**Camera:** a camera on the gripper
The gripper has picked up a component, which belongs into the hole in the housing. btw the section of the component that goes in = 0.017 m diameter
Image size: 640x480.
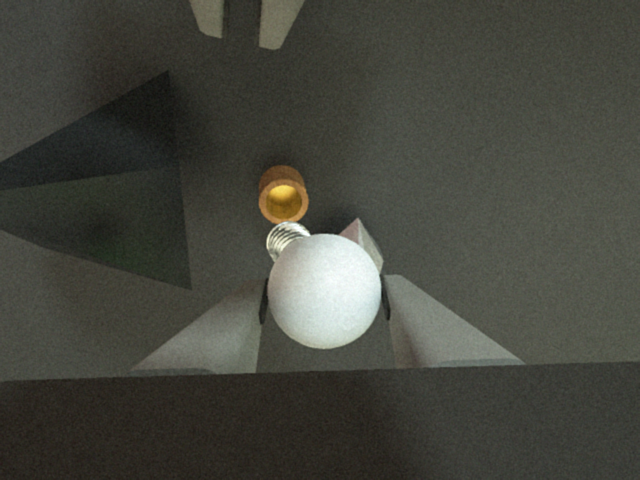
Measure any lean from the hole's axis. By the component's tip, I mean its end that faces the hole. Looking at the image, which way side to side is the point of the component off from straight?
Left
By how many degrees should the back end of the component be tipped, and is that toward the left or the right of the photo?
15°, toward the left.
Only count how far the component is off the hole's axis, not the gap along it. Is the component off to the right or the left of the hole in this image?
The left
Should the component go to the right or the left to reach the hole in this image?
The right
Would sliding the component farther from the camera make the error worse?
No
